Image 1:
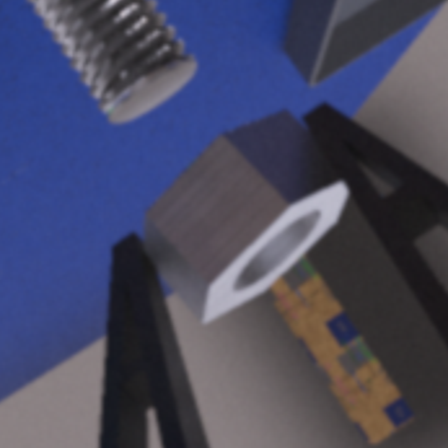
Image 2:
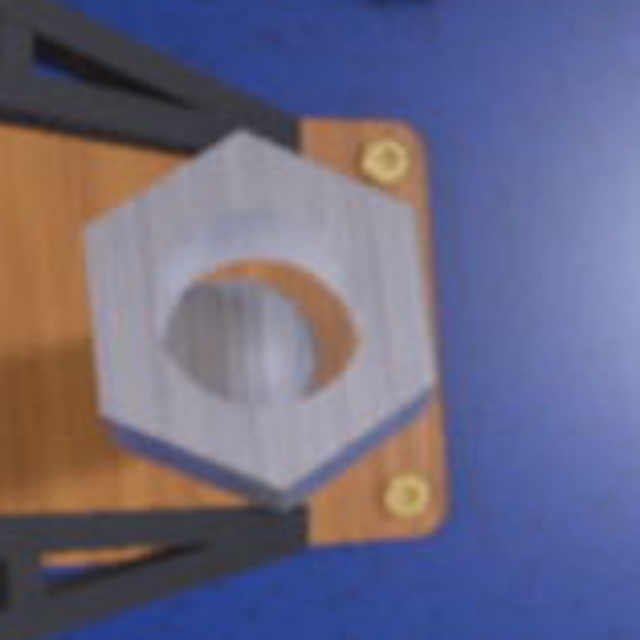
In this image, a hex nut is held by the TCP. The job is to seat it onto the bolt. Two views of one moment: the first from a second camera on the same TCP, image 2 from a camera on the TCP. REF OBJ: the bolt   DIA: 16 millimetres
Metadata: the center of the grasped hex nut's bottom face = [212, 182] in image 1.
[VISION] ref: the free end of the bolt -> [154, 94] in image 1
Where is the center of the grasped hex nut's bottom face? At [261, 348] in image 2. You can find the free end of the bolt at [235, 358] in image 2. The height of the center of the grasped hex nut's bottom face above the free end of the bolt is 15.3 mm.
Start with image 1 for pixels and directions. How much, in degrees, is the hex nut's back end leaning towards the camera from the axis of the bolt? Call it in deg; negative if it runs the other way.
10
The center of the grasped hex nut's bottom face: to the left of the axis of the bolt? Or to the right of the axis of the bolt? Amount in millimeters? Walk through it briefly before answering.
Leading end at [212, 182], bolt at [154, 94]
Gap along the axis ≈ 15.3 mm
Pushed straight on, it lands at [153, 95]
Its miss has a component of 0.7 px to the left
Scale that way ≈ 6.88 px/mm
Offset = 0.7 / 6.88 = 0.1 mm
Final answer: Left, 0.1 mm
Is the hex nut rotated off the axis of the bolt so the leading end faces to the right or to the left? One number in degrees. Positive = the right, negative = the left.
-9
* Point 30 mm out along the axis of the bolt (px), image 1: [271, 268]
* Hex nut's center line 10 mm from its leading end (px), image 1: [259, 232]
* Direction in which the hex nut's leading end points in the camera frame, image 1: [-0.61, -0.68, 0.41]
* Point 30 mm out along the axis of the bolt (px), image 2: [291, 334]
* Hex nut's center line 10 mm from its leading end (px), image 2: [262, 319]
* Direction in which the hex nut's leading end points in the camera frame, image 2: [-0.27, 0.18, 0.95]
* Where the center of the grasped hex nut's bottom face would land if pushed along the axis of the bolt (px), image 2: [235, 359]
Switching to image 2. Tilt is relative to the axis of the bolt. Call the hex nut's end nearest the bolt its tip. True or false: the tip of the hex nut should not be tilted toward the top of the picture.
False
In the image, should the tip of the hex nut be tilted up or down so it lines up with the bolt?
up
